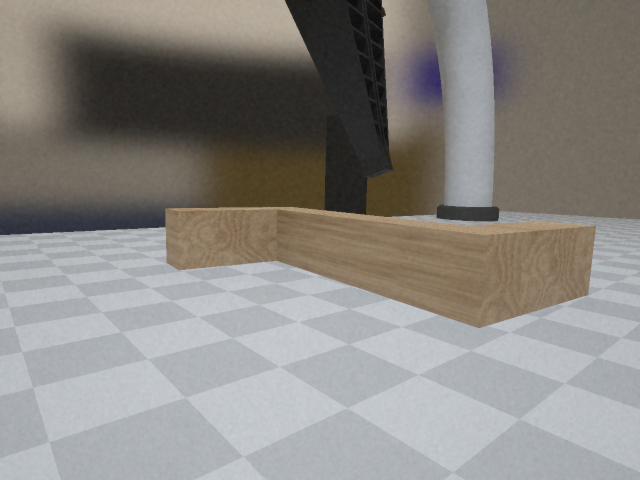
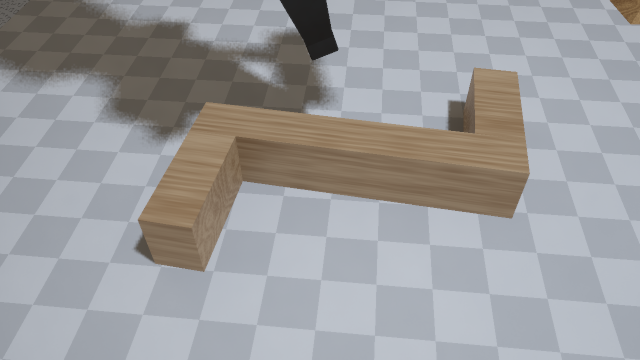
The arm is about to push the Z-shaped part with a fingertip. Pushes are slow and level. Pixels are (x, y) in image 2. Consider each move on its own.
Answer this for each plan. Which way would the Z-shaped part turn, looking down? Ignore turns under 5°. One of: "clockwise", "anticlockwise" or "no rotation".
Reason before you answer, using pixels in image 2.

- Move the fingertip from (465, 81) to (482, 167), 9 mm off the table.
Center of mass: (354, 158)
Looking along the push, its line passes 65 mm left of the center of mass.
Pushing on the left turns it clockwise.
Answer: clockwise

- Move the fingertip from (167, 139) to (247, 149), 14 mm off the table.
Center of mass: (354, 158)
Looking along the push, its line passes 2 mm right of the center of mass.
That leaves almost no lever to turn it.
Answer: no rotation

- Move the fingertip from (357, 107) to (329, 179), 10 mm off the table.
Center of mass: (354, 158)
Looking along the push, its line passes 9 mm right of the center of mass.
Pushing on the right turns it counterclockwise.
Answer: anticlockwise

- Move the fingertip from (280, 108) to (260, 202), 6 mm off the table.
Center of mass: (354, 158)
Looking along the push, its line passes 44 mm right of the center of mass.
Pushing on the right turns it counterclockwise.
Answer: anticlockwise

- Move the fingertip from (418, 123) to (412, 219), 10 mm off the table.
Center of mass: (354, 158)
Looking along the push, its line passes 31 mm left of the center of mass.
Pushing on the left turns it clockwise.
Answer: clockwise
